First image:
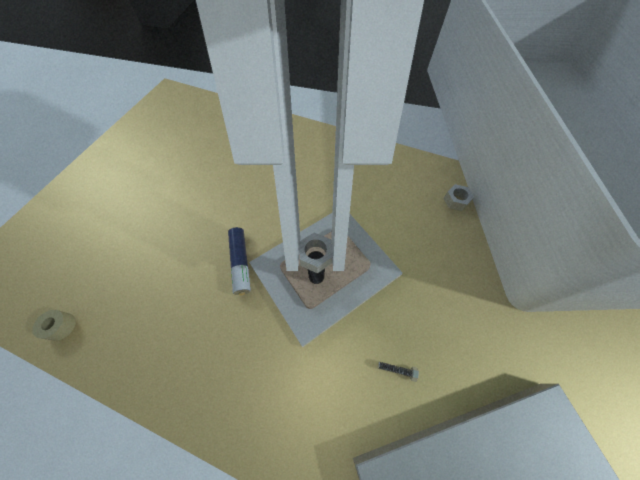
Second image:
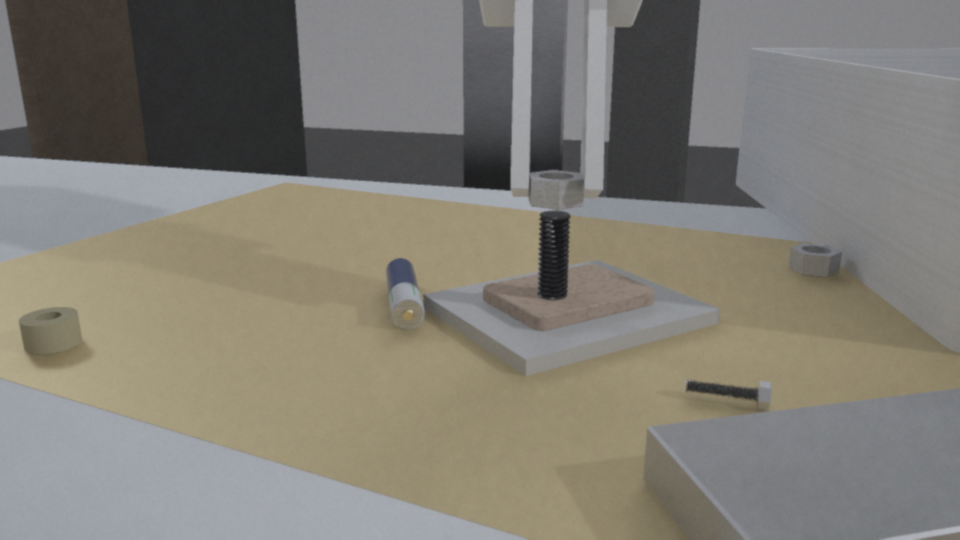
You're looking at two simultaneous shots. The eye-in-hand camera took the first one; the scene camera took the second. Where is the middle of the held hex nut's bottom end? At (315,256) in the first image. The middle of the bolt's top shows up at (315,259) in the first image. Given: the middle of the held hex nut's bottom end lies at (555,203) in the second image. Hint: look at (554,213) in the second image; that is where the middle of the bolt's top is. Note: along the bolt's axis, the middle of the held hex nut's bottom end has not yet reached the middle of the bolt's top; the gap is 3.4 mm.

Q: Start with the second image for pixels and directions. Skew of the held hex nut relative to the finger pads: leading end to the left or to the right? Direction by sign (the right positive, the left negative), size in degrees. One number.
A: 0
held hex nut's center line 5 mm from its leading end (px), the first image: (315,252)
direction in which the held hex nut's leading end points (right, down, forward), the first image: [0.00, 0.46, 0.89]
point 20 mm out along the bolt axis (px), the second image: (557,149)
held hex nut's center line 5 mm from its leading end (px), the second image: (555,187)
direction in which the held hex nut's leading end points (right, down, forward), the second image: [0.00, 0.95, 0.31]
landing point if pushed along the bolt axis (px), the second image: (554,213)
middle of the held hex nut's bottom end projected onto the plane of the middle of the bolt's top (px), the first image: (315,259)
